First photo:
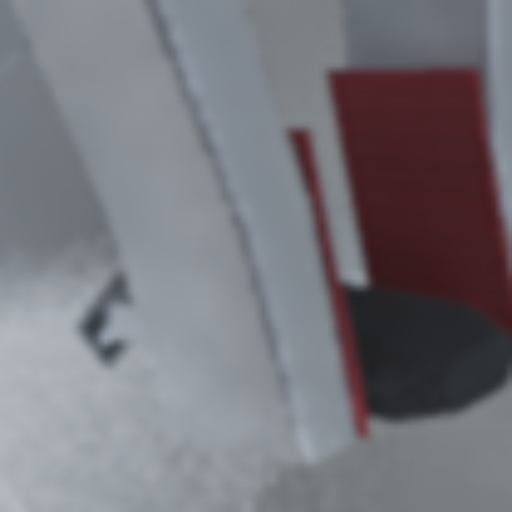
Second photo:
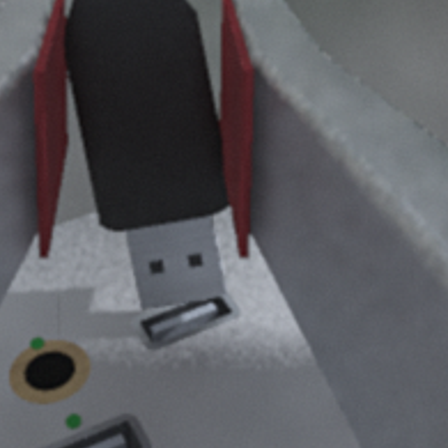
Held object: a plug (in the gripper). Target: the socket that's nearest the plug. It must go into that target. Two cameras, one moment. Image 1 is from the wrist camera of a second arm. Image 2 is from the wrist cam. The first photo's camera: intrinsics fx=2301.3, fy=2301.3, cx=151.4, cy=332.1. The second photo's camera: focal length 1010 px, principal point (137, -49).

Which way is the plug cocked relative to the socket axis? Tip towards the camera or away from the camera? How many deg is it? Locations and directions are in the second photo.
towards, 18°
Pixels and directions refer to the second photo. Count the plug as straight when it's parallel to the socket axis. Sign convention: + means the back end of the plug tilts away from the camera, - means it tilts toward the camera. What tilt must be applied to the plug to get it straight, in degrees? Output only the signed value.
-18
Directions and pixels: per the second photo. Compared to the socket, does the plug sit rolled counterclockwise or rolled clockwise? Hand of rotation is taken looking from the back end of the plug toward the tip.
clockwise
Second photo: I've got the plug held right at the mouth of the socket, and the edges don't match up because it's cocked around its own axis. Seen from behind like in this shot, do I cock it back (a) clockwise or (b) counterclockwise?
b
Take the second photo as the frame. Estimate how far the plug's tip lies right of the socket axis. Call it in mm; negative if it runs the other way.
0.0
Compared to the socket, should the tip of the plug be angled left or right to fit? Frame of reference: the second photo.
Left.
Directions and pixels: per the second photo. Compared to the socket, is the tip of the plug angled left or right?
Right.
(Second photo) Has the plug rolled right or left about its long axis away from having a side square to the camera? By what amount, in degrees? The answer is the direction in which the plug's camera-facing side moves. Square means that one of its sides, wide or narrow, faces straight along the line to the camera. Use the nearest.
left, 6°
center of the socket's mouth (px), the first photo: (125, 307)
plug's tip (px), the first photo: (145, 304)
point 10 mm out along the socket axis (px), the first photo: (180, 297)
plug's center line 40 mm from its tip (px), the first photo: (445, 365)
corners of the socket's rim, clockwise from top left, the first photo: (143, 255), (167, 288), (107, 360), (82, 327)
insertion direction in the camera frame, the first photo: [-0.61, 0.10, 0.78]
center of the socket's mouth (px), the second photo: (186, 317)
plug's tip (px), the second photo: (184, 296)
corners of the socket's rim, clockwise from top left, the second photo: (138, 321), (217, 291), (234, 312), (152, 345)
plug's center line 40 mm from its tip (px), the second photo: (126, 14)
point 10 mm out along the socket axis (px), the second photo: (180, 260)
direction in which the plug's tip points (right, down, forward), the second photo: [0.20, 0.98, 0.08]
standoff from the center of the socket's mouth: 3.7 mm
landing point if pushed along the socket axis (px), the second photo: (186, 317)
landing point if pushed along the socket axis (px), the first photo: (125, 307)
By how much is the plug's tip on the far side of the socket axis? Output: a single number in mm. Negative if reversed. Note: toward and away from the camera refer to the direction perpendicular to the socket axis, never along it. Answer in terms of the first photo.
0.0
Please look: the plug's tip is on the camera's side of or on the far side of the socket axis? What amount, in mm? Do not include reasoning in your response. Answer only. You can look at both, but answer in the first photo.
0.0 mm
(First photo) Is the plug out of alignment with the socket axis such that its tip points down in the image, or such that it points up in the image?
up
